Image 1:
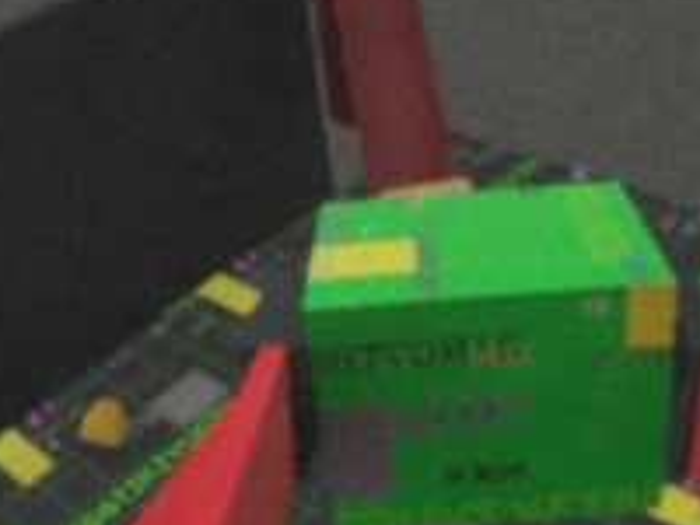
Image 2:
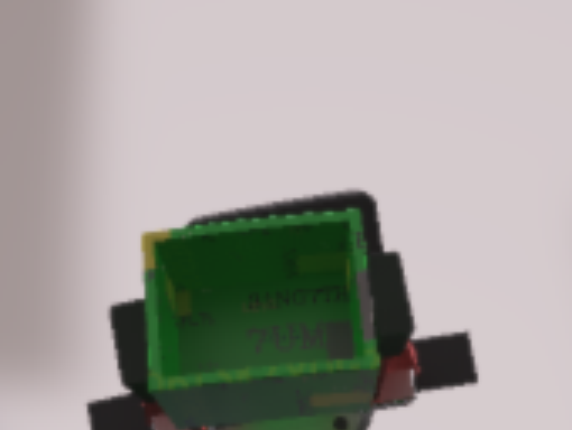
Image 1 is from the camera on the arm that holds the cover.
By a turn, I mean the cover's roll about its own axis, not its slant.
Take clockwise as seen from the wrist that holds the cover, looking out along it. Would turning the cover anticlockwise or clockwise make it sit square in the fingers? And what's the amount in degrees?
Clockwise, 5 degrees
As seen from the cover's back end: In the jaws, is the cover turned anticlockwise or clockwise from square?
Anticlockwise
